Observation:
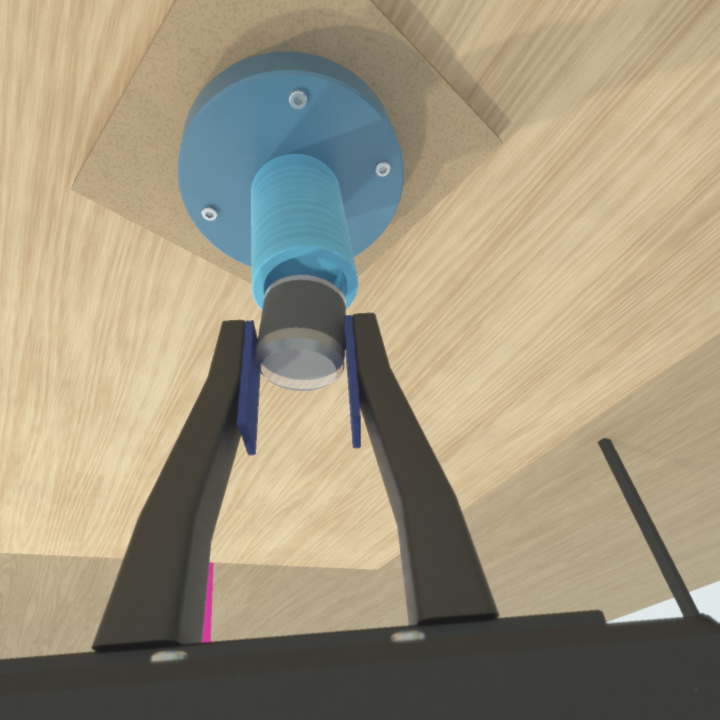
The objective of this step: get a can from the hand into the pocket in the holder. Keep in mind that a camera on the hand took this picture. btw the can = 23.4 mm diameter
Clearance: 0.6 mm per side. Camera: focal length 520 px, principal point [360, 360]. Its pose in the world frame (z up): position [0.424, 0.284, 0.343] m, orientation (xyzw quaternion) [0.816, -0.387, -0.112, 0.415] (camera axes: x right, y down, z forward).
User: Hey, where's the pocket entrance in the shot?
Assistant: [306, 289]
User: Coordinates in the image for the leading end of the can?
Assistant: [305, 299]
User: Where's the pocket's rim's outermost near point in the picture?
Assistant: [302, 256]
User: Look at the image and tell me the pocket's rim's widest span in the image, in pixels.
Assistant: 84
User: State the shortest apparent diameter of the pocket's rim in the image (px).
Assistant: 62
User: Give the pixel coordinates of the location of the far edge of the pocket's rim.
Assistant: [309, 318]
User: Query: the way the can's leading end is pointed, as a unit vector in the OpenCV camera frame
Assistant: [0.01, -0.81, 0.58]
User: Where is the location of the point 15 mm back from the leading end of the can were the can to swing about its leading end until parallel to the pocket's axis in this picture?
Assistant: [309, 337]
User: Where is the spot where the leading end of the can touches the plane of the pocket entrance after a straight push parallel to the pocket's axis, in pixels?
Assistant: [304, 289]
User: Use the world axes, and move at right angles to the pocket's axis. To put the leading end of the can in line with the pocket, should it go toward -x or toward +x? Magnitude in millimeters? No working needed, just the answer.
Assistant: 0 mm
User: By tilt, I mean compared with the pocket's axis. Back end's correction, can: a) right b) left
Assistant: a
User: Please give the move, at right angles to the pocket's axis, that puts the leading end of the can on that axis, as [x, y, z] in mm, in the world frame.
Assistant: [0.3, -0.2, 0.0]
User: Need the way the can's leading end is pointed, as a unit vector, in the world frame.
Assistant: [0.15, -0.06, -0.99]
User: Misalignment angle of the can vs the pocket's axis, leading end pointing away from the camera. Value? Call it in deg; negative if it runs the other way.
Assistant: -4
